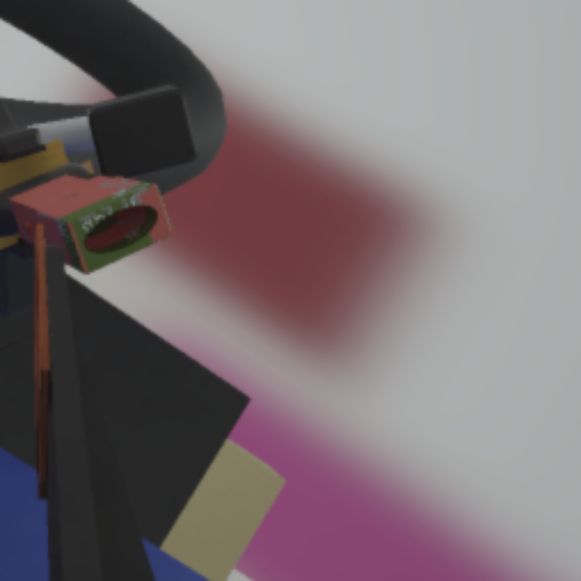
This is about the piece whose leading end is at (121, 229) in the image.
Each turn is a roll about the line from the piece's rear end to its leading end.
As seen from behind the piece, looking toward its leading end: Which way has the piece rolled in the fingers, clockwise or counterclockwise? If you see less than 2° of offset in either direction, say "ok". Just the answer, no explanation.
Clockwise

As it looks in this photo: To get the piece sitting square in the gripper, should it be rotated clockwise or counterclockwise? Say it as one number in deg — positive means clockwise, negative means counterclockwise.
4.8

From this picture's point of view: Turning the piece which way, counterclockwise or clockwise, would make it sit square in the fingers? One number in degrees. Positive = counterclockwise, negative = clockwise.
-4.8
